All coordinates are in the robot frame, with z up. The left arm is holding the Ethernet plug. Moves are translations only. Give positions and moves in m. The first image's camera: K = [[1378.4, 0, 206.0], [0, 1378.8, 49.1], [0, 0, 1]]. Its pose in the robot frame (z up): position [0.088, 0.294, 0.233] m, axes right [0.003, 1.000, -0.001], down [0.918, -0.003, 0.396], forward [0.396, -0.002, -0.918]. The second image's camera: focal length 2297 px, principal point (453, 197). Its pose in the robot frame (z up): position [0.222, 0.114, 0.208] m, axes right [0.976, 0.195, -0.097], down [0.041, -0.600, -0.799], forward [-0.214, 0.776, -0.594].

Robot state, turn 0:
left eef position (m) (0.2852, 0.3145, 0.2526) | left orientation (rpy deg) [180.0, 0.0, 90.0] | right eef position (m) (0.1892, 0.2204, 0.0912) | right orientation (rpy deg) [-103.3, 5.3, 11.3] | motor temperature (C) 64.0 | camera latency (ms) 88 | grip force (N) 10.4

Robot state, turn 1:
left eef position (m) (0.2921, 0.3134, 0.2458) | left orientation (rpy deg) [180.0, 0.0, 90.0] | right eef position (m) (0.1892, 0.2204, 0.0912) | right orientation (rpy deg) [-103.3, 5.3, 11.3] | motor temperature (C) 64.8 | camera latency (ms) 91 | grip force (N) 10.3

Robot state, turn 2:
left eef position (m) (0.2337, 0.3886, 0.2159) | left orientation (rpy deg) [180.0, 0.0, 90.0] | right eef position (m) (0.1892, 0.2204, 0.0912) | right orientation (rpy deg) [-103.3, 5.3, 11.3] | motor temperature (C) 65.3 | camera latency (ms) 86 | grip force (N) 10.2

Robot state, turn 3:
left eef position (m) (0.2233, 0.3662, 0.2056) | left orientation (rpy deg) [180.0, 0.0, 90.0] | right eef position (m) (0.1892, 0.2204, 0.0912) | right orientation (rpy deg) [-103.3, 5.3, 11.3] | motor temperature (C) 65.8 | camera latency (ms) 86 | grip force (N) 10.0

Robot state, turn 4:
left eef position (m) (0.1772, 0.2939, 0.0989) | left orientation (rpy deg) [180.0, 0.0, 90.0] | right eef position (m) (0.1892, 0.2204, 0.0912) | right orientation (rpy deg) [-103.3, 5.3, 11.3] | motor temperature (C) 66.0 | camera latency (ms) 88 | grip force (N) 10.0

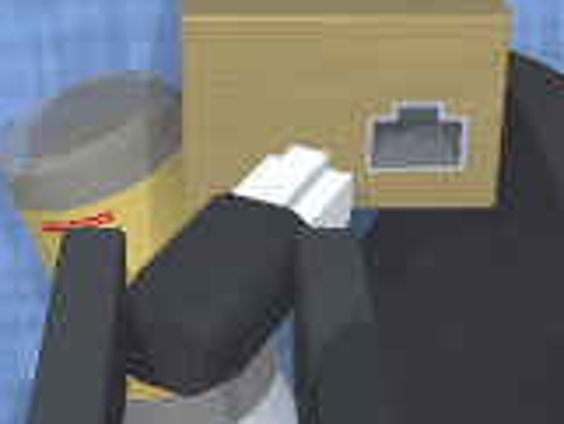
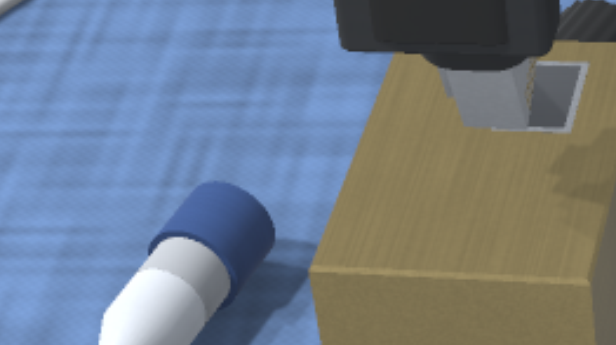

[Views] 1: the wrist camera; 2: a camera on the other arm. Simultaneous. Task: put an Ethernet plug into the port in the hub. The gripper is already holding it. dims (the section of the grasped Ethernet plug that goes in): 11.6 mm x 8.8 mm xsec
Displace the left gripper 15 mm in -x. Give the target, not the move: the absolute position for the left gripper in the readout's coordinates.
(0.1622, 0.2939, 0.0989)
